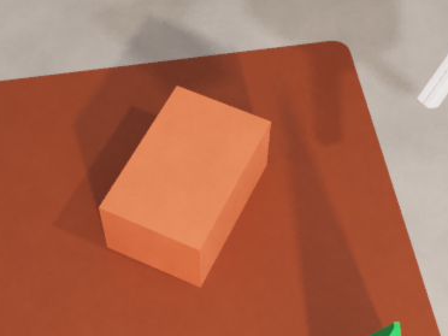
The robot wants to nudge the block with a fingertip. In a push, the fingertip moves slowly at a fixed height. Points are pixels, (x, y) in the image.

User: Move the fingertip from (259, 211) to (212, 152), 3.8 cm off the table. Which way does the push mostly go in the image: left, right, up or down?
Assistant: up

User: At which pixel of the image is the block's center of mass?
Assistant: (188, 184)

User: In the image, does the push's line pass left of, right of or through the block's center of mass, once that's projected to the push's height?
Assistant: Right of it

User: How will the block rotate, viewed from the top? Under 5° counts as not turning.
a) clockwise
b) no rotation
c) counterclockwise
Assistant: c
